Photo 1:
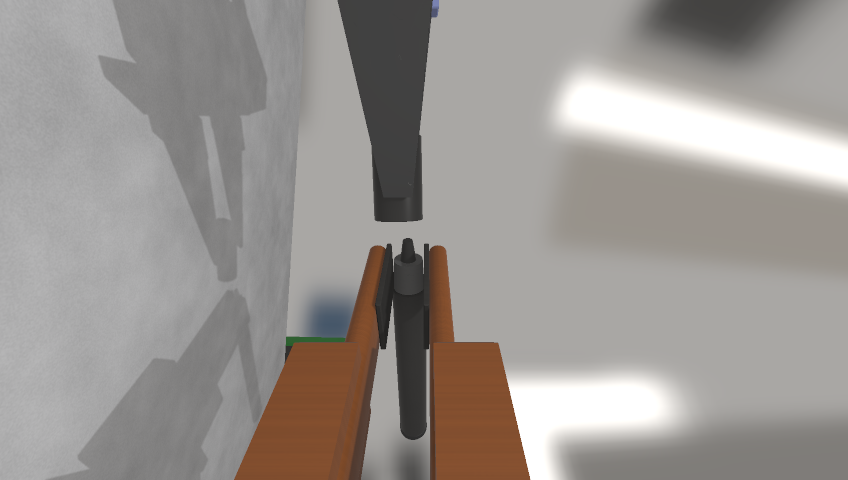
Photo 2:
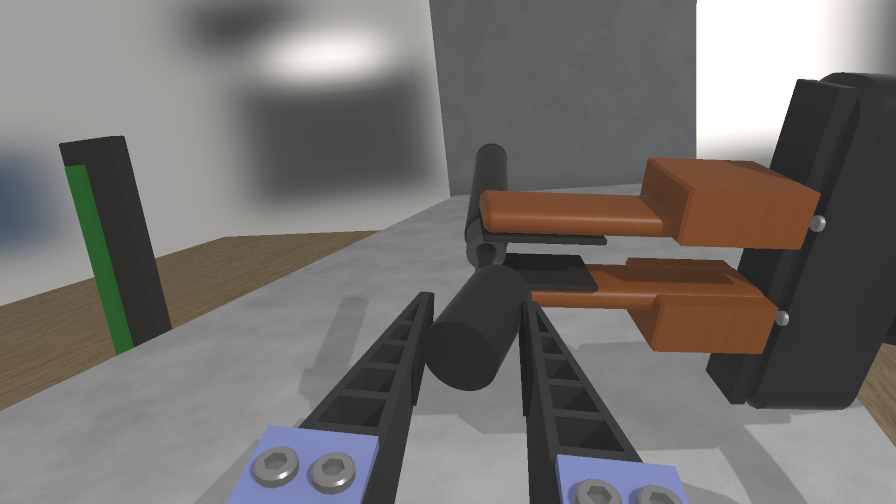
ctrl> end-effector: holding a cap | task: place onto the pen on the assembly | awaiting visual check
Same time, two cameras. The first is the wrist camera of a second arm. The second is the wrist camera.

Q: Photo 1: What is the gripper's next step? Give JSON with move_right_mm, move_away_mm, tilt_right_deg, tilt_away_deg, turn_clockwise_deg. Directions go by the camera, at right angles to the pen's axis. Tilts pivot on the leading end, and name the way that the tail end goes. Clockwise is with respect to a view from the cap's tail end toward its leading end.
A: {"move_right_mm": 3.4, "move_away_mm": 4.4, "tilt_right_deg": -1, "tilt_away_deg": -18, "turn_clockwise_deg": 0}
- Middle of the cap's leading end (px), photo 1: (398, 219)
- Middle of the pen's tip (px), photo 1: (407, 240)
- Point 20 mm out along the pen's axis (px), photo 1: (406, 196)
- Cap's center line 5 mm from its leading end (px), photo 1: (398, 207)
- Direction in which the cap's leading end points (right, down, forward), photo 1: [0.01, 0.99, 0.16]
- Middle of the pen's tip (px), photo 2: (485, 266)
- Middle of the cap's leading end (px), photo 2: (499, 294)
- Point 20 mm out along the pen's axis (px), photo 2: (483, 298)
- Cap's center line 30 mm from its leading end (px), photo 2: (462, 351)
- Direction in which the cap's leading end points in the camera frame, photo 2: [0.39, -0.39, 0.84]
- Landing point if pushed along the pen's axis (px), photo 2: (499, 276)
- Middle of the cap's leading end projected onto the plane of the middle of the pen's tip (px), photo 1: (399, 245)

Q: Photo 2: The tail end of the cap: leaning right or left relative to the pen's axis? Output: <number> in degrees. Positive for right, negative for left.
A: -18

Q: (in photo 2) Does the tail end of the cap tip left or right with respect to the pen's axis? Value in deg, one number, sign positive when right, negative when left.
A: -18
